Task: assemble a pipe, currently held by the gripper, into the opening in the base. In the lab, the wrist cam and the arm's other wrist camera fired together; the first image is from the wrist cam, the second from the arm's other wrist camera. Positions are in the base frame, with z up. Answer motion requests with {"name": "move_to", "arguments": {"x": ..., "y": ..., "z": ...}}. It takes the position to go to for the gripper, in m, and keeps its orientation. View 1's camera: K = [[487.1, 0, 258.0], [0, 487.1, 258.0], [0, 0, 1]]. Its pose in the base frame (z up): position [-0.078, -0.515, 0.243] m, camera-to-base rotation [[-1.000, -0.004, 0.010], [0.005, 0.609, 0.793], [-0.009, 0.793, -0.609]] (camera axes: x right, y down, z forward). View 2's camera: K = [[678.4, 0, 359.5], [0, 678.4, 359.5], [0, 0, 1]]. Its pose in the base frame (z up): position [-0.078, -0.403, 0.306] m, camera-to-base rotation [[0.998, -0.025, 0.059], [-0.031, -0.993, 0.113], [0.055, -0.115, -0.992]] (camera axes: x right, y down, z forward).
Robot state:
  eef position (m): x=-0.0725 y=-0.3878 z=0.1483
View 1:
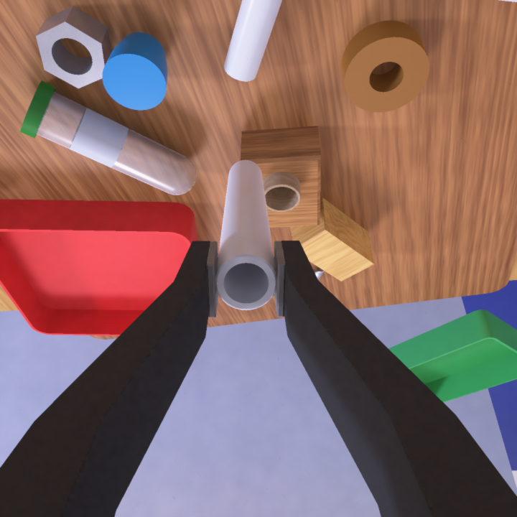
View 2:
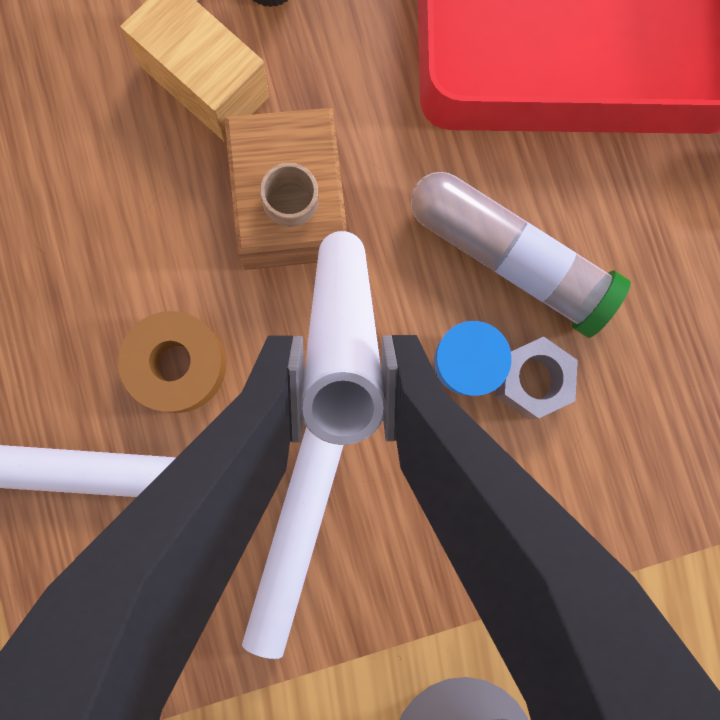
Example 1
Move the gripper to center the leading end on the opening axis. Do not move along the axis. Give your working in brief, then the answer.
Now at x=-0.0725 y=-0.3878 z=0.1483
Move by x=-0.0207 y=0.0317 z=0.0000
x: -0.0725 - 0.0207 = -0.0932
y: -0.3878 + 0.0317 = -0.3561
z: 0.1483 + 0.0000 = 0.1483
Answer: {"name": "move_to", "arguments": {"x": -0.0932, "y": -0.3561, "z": 0.1483}}
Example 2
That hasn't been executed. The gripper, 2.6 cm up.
{"name": "move_to", "arguments": {"x": -0.0725, "y": -0.3878, "z": 0.1743}}
